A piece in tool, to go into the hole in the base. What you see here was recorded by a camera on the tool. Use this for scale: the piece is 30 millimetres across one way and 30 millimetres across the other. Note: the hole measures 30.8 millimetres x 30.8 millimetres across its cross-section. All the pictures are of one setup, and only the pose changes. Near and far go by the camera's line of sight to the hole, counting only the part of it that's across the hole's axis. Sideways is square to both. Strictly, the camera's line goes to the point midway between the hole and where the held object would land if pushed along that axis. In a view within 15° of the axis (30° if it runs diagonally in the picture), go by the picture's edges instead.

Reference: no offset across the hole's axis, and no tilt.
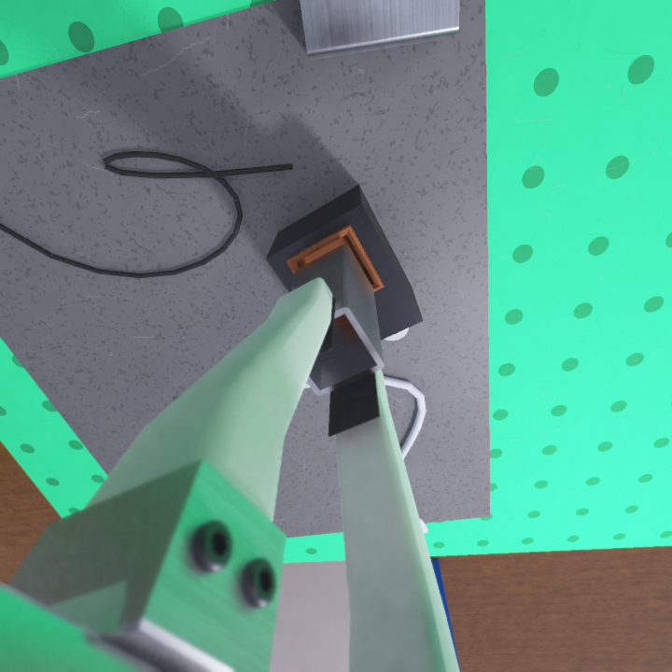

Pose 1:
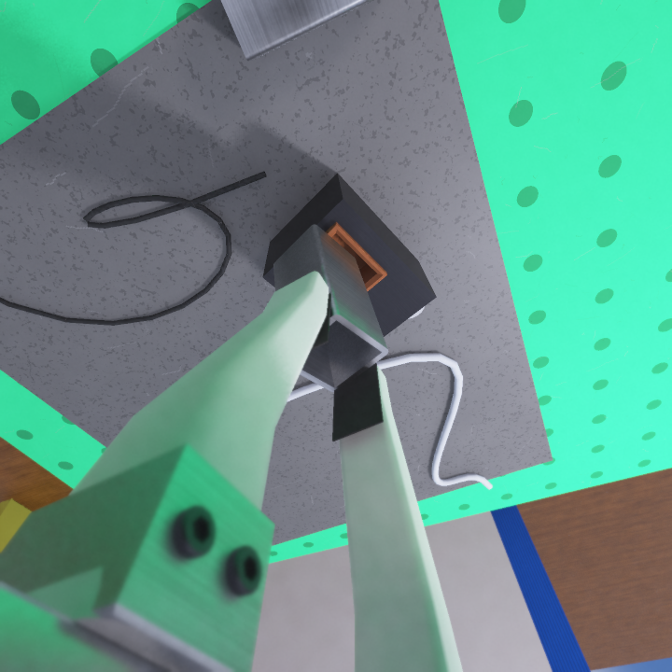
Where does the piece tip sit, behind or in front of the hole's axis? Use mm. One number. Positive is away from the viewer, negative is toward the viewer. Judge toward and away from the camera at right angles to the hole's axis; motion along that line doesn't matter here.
-9
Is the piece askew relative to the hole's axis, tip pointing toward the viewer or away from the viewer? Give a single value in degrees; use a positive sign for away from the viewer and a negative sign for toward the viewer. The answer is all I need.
-6
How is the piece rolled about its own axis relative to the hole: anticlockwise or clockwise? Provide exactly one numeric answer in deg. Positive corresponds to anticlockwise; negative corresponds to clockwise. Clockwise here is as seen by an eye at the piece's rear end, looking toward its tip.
1
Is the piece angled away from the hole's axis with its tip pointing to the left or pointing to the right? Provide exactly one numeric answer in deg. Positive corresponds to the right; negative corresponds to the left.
-6
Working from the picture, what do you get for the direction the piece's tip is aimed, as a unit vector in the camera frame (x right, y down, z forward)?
[-0.15, -0.67, 0.73]

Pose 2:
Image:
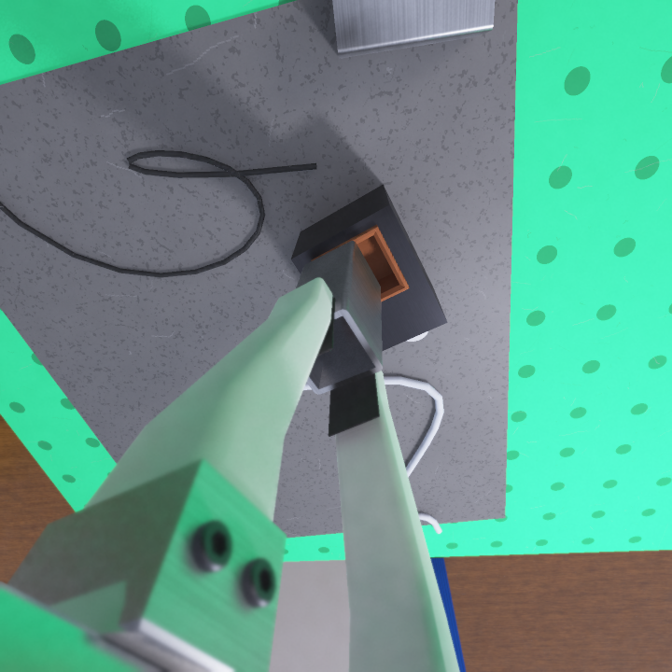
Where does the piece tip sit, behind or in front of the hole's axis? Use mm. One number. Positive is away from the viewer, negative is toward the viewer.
-2
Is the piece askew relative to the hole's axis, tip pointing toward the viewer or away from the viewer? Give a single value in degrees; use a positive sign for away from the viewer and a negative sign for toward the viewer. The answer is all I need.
-1
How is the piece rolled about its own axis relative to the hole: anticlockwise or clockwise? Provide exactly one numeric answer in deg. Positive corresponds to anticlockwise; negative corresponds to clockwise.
0
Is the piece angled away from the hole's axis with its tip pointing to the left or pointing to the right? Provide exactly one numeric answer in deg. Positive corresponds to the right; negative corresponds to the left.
3
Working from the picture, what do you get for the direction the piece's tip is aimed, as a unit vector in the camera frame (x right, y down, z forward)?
[0.08, -0.56, 0.83]

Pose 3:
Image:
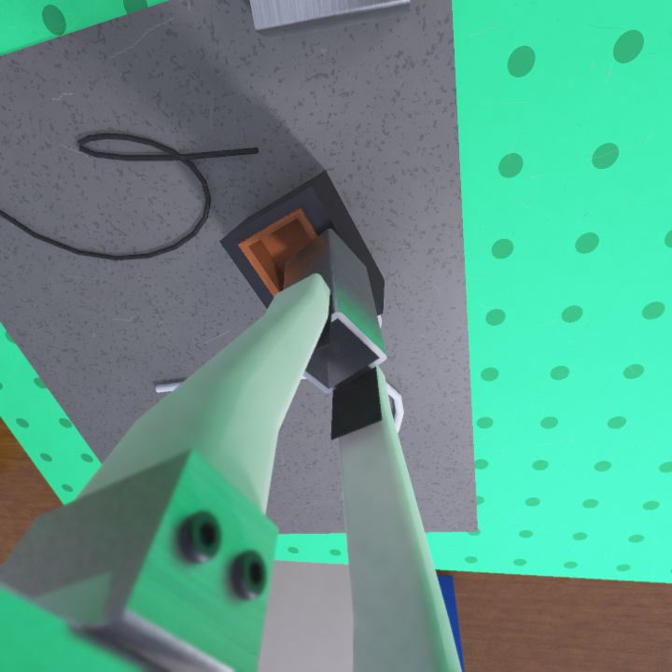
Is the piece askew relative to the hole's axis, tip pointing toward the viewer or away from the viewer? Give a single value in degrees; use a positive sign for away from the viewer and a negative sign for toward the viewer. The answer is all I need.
-3
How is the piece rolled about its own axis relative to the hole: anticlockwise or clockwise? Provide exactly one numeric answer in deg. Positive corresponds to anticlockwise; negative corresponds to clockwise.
9
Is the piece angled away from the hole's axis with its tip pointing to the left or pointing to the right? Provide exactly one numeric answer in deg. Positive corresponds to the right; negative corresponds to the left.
-13
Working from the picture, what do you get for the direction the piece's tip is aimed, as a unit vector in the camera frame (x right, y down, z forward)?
[-0.06, -0.64, 0.77]
